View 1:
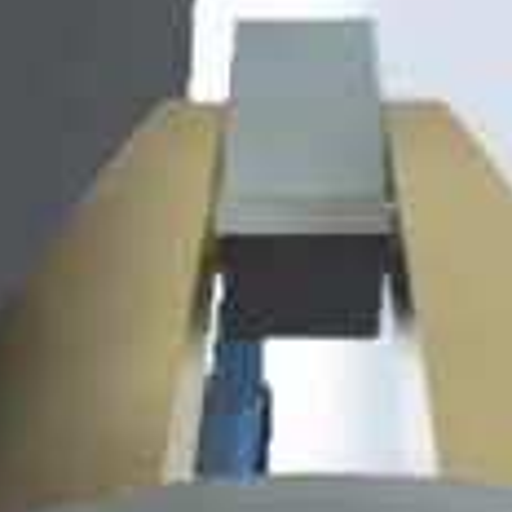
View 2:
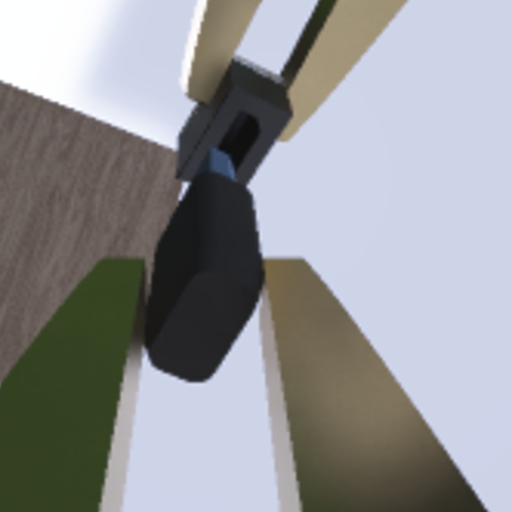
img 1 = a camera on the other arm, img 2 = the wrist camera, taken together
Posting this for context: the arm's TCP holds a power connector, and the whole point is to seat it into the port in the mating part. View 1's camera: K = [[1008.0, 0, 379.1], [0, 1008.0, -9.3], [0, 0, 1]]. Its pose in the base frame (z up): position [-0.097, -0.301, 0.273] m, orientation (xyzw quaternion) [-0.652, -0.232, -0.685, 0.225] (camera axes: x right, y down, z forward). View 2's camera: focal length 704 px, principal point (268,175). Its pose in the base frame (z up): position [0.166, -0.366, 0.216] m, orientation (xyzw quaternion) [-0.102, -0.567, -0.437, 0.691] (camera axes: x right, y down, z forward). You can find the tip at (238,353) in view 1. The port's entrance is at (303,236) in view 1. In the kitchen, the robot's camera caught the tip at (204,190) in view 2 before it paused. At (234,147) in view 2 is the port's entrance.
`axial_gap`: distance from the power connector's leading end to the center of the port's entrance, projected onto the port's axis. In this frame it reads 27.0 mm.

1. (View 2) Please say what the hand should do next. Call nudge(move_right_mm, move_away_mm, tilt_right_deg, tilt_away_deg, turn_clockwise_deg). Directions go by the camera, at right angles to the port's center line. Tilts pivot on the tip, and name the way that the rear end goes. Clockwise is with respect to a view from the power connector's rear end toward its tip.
nudge(8.3, 4.6, 1, 10, 0)

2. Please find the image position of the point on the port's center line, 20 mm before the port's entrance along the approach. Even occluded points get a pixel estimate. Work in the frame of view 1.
(302,327)

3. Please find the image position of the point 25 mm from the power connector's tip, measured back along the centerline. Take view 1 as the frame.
(225,462)

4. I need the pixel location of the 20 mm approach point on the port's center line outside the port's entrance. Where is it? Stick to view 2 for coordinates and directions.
(238,188)

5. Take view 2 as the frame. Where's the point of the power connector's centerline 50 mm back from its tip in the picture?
(202,309)

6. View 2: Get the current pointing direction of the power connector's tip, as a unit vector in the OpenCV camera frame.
[-0.08, -0.38, 0.92]

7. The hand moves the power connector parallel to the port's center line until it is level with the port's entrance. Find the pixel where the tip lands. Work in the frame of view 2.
(202,135)

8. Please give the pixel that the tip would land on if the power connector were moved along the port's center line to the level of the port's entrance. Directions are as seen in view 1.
(232,233)
